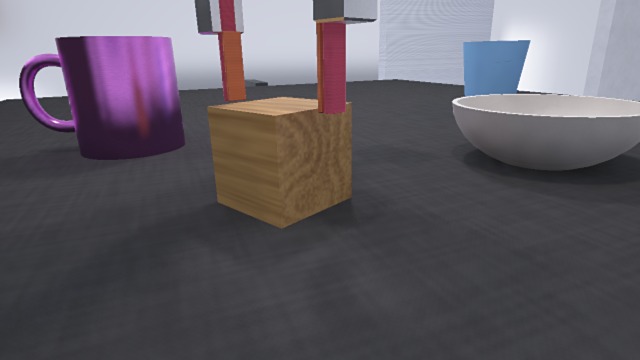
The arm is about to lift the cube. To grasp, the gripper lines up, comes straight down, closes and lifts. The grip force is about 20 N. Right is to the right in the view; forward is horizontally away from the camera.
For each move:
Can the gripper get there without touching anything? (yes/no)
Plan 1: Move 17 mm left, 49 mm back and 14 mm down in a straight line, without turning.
no
